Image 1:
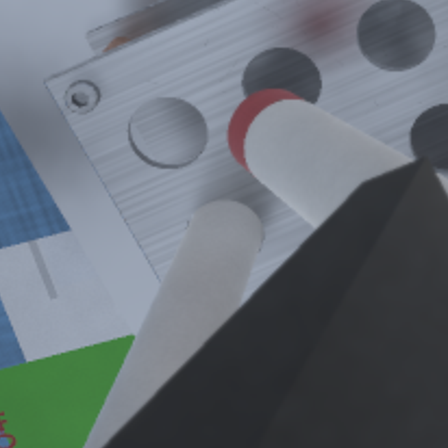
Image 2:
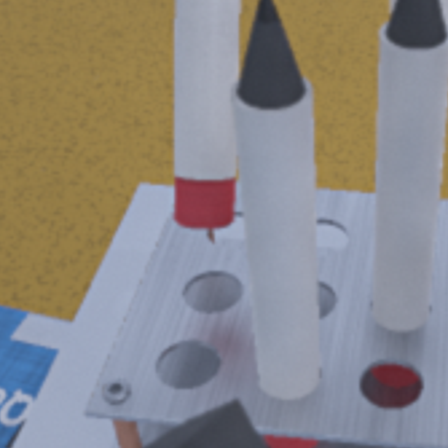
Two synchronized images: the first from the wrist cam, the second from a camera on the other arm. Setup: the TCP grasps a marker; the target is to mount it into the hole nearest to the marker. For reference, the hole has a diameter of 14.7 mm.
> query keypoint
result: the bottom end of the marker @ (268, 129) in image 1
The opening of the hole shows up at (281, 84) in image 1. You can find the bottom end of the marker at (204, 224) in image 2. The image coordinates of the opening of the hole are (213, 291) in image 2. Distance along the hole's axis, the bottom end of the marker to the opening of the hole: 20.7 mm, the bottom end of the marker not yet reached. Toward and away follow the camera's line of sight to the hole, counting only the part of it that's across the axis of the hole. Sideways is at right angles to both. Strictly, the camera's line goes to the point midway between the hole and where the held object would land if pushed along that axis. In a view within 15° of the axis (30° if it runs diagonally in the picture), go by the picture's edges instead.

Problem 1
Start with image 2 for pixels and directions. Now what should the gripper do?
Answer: Swing the marker's tail end 8.2° left and 28.2° to the near side, pivoting on its leading end. Shift the marker 2 mm to the near side. Then guide it straight in.
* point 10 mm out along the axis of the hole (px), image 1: (272, 107)
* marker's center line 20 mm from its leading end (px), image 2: (205, 138)
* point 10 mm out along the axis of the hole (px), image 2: (209, 262)
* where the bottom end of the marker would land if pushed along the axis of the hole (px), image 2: (212, 286)
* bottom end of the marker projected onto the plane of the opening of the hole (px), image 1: (288, 78)
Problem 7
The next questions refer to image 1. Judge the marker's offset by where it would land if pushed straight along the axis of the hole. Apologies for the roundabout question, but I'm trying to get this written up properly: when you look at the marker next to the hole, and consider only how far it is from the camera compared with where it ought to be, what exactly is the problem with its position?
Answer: It's too close to the camera
